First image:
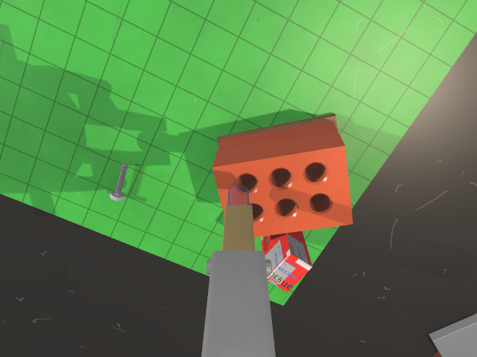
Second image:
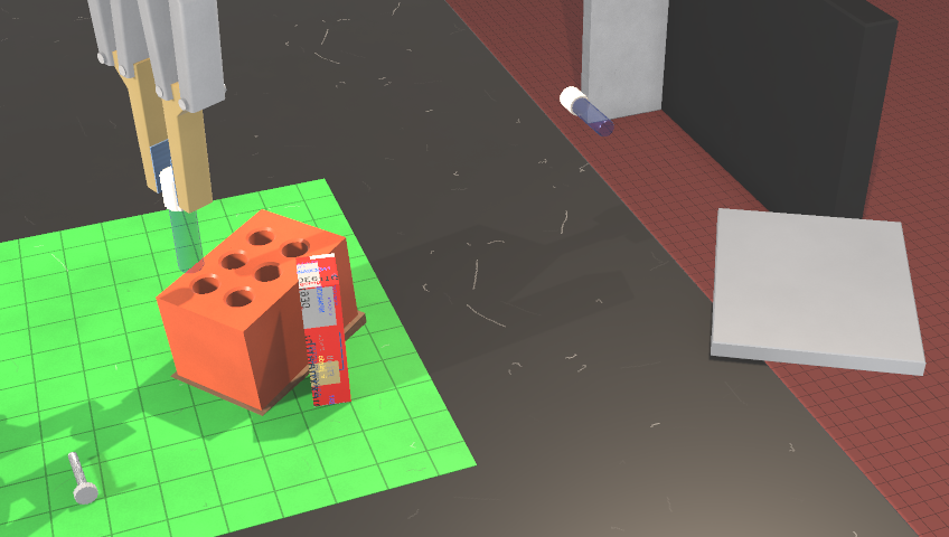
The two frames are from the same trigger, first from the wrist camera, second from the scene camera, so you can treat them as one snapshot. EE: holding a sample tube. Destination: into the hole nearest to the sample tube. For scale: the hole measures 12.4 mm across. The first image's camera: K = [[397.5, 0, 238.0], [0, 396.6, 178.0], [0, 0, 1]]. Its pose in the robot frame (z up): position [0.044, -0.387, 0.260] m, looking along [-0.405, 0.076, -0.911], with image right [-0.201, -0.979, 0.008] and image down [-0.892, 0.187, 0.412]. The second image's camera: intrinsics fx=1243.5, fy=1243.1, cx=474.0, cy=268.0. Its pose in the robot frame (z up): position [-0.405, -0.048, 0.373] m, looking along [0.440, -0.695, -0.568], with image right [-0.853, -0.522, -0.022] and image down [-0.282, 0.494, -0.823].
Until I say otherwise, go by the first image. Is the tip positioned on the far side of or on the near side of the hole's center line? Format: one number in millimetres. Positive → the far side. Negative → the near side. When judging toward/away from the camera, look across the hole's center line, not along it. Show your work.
The first image: tip at (238, 192), hole at (247, 184)
The second image: tip at (191, 266), hole at (205, 283)
Let g be the gap along the axis, d the offset away from the first image's camera, and s the offset to the right in the first image
s ≈ -4.3 mm
In the first image it looks 4.9 mm out along the axis: 0.44 g + 0.9 d + 0.02 s = 4.9
In the second image it looks 8.9 mm out along the axis: 0.8 g - 0.56 d + 0.23 s = 8.9
Solving: g = 12.1 mm, d = -0.4 mm
So: -0.4

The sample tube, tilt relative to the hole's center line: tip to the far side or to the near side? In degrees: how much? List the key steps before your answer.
If it were straight, the sample tube would be seen about 27° from end-on
It's seen about 29° from end-on
Its back end leans 29 - 27 = 2° to the far side, so its tip points to the near side
So: 2 degrees to the near side

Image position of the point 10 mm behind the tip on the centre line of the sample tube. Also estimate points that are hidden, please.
(238, 201)

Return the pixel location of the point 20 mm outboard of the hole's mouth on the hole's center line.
(245, 200)

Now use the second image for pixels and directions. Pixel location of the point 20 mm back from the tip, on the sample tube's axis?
(185, 230)

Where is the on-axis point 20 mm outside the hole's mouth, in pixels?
(196, 248)

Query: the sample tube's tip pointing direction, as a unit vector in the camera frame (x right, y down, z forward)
[-0.01, 0.80, 0.60]

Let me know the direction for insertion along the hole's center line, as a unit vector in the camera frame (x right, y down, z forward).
[0.06, 0.78, 0.62]

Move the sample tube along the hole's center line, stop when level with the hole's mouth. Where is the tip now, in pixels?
(196, 287)

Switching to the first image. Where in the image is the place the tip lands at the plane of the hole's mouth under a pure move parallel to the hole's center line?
(239, 182)

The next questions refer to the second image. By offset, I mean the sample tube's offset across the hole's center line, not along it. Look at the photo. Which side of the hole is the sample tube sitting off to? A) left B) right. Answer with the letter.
A
